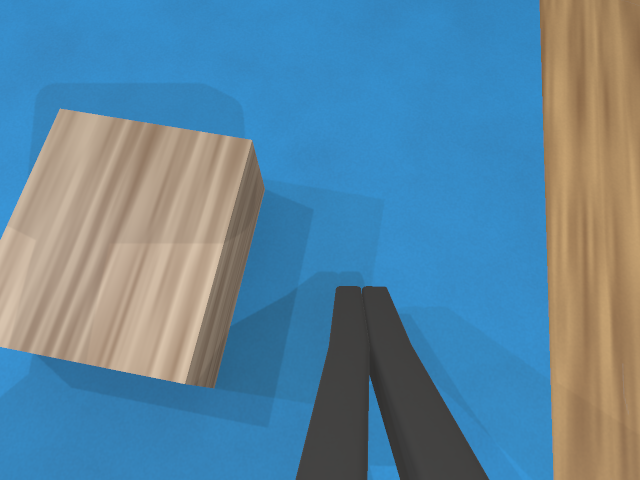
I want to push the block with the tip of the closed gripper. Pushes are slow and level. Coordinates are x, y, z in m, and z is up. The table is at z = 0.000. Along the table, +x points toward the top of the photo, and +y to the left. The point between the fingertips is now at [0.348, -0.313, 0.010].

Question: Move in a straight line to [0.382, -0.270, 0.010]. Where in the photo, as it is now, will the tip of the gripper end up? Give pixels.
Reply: [199, 179]

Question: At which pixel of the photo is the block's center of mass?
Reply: [138, 250]

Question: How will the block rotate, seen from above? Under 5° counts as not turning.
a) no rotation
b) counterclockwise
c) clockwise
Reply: b
